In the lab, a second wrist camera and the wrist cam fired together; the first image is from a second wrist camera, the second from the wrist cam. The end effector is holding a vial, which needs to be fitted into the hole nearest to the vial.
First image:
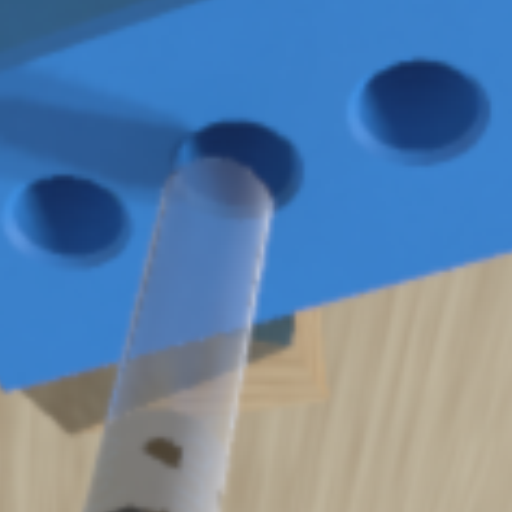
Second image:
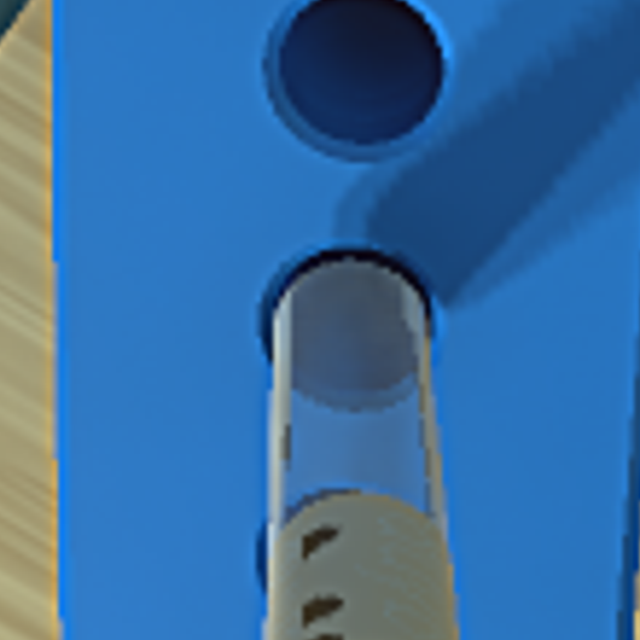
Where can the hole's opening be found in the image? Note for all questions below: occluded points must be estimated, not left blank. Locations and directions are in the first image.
(235, 170)
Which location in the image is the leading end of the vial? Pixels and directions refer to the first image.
(217, 198)
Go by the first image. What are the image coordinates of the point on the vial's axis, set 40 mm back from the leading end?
(157, 481)
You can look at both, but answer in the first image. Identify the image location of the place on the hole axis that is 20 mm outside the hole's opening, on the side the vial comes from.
(224, 316)
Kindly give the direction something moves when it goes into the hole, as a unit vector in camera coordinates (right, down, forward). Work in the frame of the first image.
[0.11, -0.69, 0.71]
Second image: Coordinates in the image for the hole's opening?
(352, 326)
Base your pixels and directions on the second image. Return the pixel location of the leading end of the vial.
(350, 325)
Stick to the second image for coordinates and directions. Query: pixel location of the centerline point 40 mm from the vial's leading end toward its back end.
(360, 597)
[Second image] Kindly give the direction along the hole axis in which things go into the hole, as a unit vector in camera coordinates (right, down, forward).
[0.14, -0.34, 0.93]
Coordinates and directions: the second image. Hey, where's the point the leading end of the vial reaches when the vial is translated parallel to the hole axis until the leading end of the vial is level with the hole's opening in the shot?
(356, 305)
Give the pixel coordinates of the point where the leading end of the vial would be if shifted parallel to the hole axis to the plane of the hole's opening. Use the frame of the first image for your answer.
(219, 173)
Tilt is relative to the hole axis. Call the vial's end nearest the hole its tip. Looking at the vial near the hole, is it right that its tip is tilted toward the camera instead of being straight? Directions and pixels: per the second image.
No
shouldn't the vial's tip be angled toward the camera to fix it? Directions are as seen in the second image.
yes
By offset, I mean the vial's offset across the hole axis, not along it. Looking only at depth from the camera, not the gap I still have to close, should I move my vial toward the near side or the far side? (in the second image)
Toward the far side.
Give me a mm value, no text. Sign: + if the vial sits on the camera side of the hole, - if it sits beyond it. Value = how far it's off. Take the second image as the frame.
2
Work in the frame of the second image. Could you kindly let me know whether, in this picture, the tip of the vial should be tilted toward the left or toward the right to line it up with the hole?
The tip should be tilted toward the right.
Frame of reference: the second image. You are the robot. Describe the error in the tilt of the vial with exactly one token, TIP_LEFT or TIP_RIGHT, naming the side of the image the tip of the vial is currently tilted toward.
TIP_LEFT
